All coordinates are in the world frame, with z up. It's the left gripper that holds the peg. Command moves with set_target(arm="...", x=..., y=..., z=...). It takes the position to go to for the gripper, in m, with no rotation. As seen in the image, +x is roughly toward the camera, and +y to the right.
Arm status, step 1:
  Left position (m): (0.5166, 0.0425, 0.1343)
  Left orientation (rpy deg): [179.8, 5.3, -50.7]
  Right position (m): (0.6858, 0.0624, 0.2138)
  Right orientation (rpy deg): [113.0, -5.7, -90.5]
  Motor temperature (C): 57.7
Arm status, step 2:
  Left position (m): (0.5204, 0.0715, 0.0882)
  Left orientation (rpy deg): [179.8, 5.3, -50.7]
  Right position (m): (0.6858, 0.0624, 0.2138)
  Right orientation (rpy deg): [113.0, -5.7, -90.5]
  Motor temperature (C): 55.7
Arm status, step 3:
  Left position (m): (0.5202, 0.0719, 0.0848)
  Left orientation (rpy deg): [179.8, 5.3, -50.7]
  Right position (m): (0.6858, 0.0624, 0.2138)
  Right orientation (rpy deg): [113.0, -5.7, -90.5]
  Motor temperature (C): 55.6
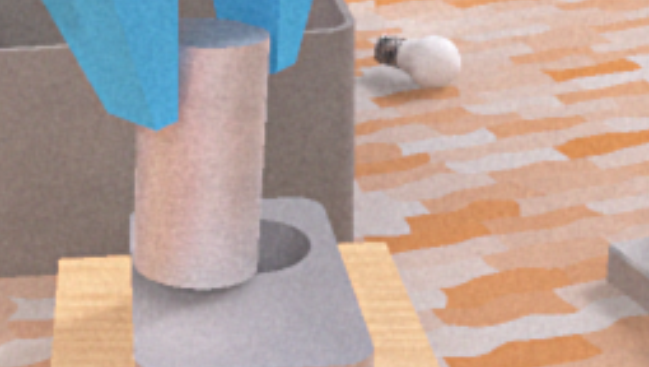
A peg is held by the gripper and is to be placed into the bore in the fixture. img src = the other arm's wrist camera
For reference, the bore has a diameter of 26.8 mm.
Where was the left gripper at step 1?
(0.5166, 0.0425, 0.1343)
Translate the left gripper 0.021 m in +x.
set_target(arm="left", x=0.5412, y=0.0719, z=0.0848)
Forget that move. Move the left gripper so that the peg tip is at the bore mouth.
set_target(arm="left", x=0.5102, y=0.0846, z=0.0832)
